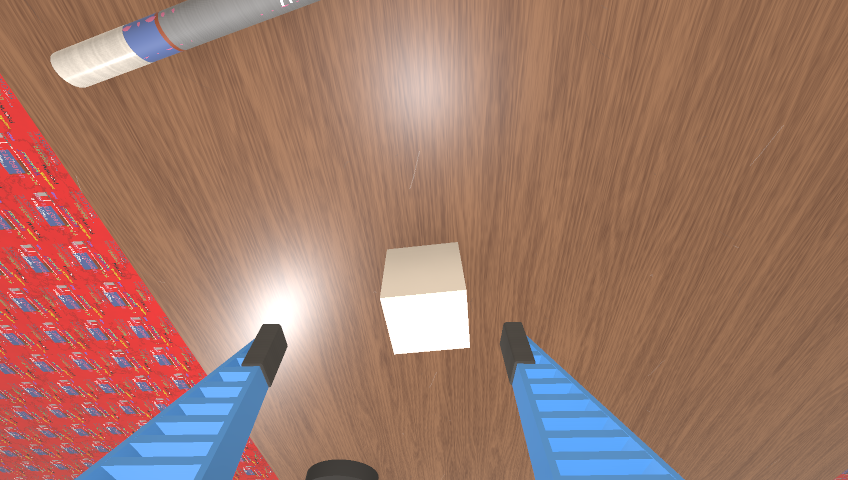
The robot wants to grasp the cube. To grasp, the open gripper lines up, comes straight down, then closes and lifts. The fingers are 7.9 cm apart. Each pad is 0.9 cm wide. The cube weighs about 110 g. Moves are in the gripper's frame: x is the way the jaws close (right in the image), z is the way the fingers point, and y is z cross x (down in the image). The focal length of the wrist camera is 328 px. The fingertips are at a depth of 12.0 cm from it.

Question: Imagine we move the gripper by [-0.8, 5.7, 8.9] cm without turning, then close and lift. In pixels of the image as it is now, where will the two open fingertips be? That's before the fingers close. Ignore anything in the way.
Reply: [336, 289] and [451, 288]

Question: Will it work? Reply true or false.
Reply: false
